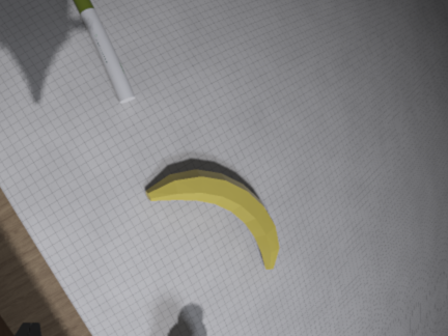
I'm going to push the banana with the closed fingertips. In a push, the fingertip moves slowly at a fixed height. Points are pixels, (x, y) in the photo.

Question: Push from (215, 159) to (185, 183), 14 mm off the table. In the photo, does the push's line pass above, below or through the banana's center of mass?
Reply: Above it

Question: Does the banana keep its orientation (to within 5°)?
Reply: No.
